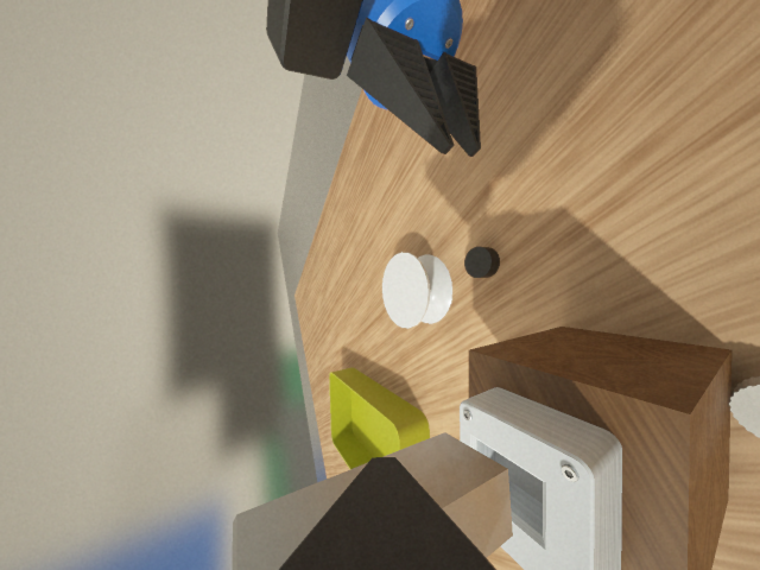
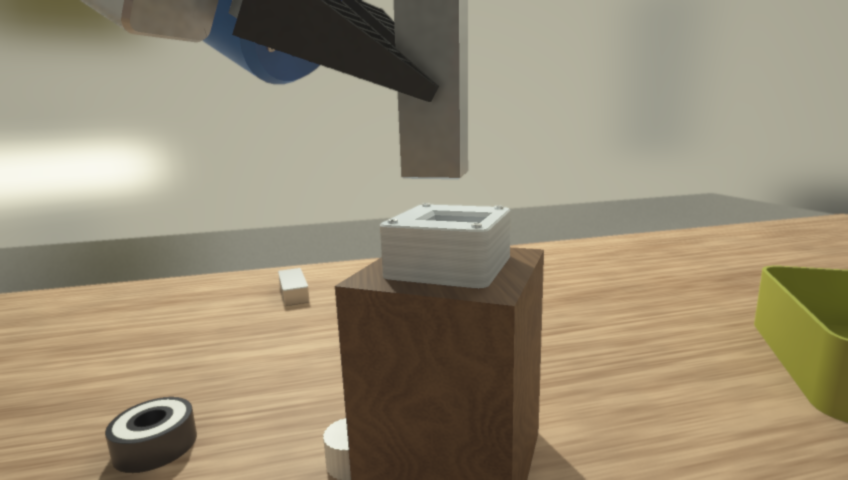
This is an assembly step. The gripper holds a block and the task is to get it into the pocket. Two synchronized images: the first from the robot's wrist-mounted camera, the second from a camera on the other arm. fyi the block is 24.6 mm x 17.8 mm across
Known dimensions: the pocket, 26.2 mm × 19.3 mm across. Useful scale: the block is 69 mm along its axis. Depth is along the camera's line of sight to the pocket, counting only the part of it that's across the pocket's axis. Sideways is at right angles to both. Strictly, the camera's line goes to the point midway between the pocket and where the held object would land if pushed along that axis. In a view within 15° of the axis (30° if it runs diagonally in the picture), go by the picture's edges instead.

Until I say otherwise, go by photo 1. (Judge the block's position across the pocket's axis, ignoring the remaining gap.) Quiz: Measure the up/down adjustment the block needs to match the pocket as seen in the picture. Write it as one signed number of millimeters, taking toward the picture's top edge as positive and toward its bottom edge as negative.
-6.0 mm
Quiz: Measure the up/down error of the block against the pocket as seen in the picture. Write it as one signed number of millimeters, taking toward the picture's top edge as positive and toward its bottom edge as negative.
+6.0 mm
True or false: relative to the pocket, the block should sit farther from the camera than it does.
True
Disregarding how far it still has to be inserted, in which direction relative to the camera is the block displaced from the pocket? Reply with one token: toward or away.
toward
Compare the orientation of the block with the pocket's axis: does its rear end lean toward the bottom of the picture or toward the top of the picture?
up
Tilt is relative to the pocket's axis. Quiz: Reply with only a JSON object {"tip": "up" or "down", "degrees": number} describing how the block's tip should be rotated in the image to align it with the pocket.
{"tip": "up", "degrees": 2}
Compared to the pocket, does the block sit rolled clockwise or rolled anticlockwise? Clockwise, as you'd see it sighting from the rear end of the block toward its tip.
anticlockwise
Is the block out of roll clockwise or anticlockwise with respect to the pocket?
anticlockwise
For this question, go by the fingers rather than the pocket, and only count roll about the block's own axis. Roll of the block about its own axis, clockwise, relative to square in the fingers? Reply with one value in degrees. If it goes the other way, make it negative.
-6
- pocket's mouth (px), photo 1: (502, 484)
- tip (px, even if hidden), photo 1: (475, 475)
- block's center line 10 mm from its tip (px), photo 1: (454, 488)
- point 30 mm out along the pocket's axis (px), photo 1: (447, 526)
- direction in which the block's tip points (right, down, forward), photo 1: [0.86, 0.01, 0.50]
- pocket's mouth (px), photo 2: (454, 215)
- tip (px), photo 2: (435, 175)
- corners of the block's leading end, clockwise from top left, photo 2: (403, 178), (414, 172), (466, 173), (458, 179)
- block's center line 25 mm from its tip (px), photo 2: (434, 114)
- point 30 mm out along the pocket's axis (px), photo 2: (453, 149)
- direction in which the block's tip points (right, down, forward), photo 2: [0.03, 0.96, 0.29]
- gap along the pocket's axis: 20.1 mm
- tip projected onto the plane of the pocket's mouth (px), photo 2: (436, 222)
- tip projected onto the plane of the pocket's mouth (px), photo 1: (511, 452)
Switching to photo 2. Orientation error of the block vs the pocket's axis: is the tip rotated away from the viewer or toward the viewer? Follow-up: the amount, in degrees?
3 degrees away
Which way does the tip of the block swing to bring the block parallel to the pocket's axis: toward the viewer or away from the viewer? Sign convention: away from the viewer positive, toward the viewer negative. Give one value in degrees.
-3
